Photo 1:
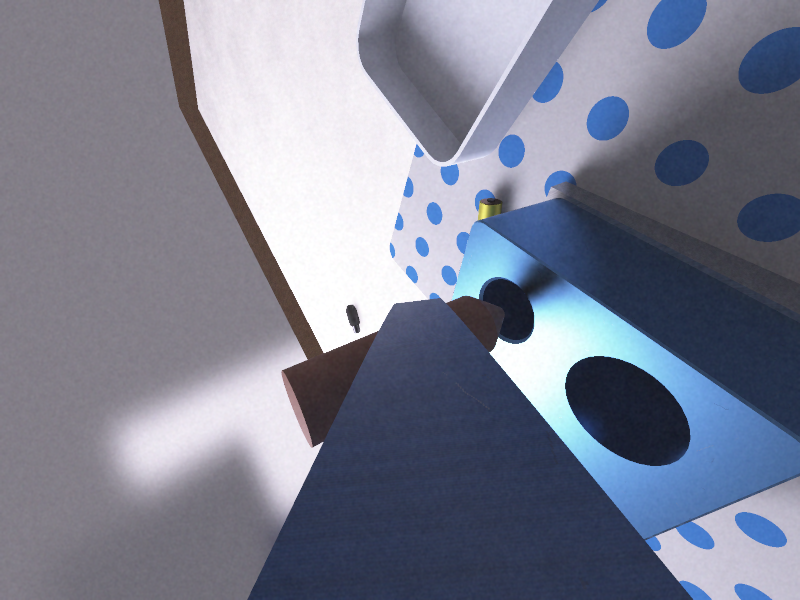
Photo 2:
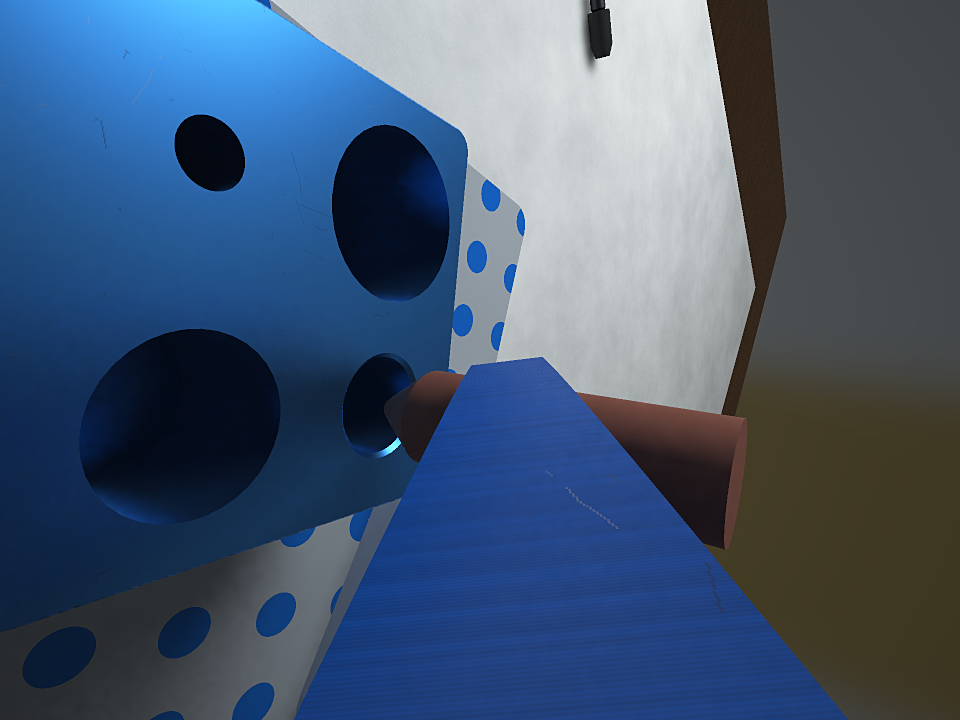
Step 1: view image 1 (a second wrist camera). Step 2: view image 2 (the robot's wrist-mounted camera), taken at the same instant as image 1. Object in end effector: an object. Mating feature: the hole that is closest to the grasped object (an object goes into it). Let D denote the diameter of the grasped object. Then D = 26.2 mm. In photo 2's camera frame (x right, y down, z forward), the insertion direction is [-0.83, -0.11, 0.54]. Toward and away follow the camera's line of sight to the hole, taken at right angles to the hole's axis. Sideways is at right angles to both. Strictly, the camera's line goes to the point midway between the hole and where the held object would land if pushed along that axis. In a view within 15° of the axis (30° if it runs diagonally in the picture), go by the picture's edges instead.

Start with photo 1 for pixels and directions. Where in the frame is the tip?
(499, 312)
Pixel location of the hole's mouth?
(504, 310)
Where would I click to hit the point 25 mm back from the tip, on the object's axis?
(456, 332)
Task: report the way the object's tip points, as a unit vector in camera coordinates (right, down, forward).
[0.84, -0.31, 0.45]
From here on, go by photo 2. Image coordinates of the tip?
(390, 408)
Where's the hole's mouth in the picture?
(383, 405)
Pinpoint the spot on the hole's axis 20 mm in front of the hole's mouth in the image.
(435, 417)
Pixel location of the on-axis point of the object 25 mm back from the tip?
(459, 422)
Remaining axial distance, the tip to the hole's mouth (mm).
3.0 mm
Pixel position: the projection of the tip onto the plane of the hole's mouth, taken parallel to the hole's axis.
(383, 406)
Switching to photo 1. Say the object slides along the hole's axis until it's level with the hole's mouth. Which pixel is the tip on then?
(504, 310)
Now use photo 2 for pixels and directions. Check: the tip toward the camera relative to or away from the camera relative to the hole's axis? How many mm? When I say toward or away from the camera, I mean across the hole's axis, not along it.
0.2 mm away
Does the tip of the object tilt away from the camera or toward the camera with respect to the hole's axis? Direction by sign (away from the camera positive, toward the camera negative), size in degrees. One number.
0
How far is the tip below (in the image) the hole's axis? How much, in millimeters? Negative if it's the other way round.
+0.2
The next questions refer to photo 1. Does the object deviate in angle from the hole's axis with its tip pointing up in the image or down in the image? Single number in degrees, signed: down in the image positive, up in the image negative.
0
